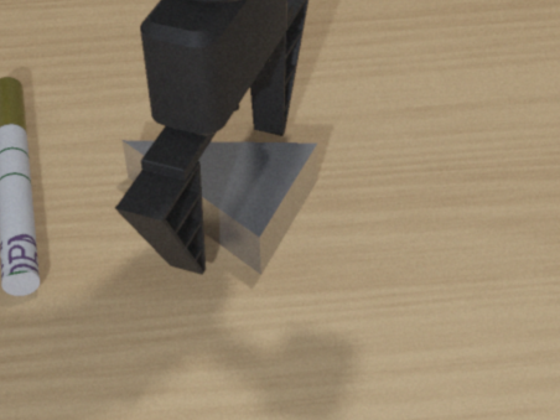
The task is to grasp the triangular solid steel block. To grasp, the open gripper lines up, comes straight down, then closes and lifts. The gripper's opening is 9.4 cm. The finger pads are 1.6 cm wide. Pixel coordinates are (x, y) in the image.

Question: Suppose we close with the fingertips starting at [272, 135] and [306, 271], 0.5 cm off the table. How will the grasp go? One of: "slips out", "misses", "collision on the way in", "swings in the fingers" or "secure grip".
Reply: slips out
